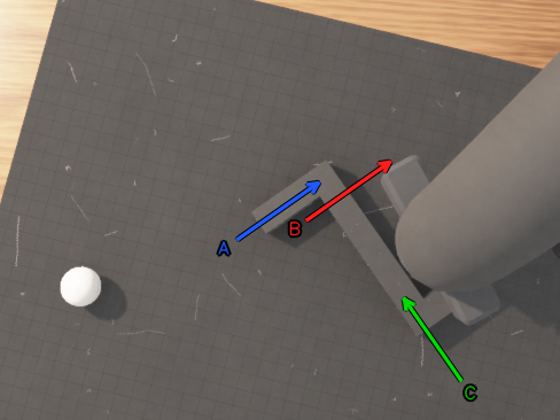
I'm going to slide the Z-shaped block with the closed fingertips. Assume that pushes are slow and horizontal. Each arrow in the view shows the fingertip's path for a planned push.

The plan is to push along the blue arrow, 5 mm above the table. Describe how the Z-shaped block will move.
It slides, and turns clockwise by about 25° (seen from above).

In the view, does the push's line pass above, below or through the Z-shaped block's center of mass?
Above it

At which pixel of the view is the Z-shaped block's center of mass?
(371, 247)

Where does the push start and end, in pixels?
From (238, 238) to (318, 183)
